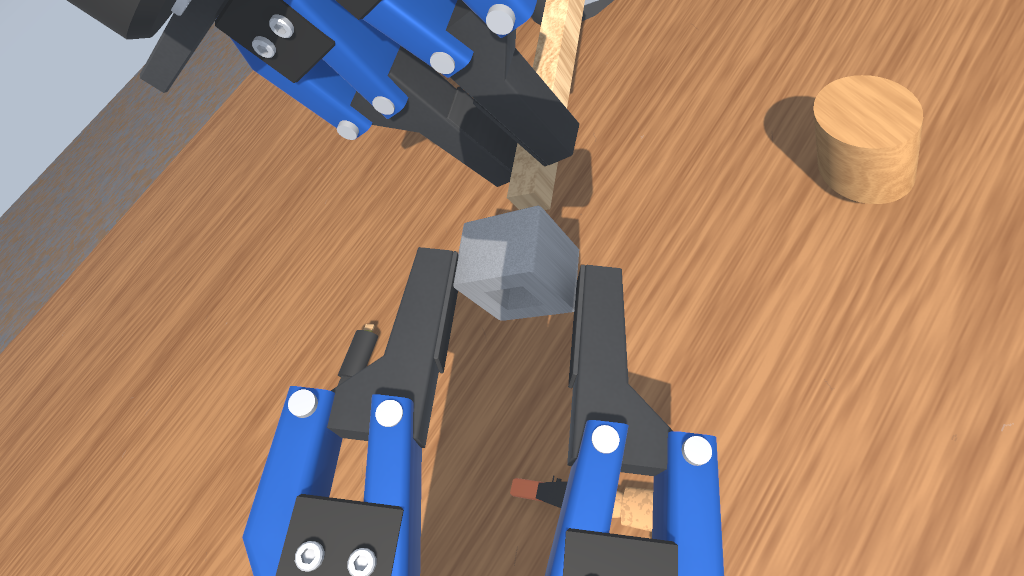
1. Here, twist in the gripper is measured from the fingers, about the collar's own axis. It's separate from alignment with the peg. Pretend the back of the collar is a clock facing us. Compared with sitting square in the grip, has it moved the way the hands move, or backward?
It has moved backward, 31°.

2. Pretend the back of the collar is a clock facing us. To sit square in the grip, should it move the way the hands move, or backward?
It should move the way the hands move, 31°.

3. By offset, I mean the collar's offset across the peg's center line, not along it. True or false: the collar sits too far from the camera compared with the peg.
False

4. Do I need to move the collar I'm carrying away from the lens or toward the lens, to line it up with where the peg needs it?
I need to move it away from the lens.

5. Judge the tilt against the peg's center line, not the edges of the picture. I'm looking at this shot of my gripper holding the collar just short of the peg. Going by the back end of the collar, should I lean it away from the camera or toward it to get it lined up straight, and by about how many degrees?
Away from the camera, 5°

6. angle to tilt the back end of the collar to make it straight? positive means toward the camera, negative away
-5°

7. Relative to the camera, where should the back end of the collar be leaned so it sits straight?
Away from the camera

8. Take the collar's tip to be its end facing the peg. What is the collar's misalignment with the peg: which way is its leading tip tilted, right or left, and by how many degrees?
Left, 3 degrees

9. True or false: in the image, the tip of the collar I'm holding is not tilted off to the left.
False

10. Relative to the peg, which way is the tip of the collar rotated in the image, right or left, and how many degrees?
Left, 3 degrees
